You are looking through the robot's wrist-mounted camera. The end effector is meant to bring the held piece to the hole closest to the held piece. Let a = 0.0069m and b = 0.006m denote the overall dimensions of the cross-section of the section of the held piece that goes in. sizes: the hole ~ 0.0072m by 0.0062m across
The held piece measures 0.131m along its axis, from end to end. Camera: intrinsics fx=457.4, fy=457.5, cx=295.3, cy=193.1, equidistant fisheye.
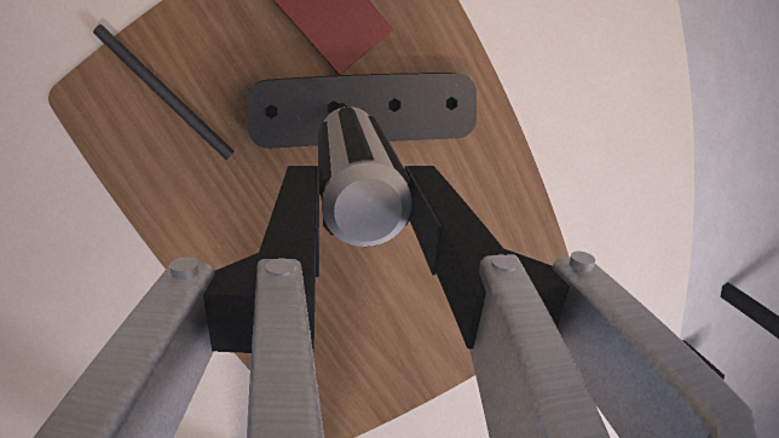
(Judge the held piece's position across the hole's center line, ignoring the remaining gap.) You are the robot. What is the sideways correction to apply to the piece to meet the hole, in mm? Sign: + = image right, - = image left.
-3 mm

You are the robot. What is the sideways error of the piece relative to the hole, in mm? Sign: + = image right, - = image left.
+3 mm

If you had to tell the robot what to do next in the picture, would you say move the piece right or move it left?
I'd say move it left.

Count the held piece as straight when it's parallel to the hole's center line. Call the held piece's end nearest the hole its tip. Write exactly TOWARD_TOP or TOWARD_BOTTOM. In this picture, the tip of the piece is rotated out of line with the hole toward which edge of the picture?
TOWARD_TOP

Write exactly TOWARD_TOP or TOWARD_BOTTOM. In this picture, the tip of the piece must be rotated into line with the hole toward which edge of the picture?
TOWARD_BOTTOM

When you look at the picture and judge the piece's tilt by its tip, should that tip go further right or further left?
The tip should go further left.

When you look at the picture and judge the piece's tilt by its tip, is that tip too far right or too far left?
The tip is too far right.
